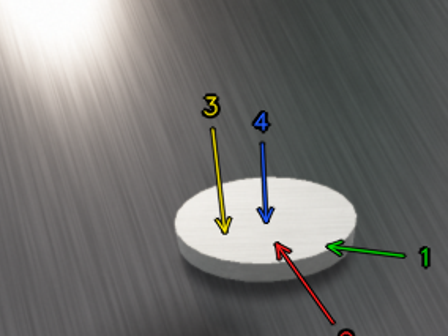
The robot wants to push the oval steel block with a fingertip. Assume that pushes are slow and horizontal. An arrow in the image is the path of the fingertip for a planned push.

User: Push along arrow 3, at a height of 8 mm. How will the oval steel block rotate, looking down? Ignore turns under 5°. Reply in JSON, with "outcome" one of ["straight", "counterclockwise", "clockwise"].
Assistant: {"outcome": "counterclockwise"}
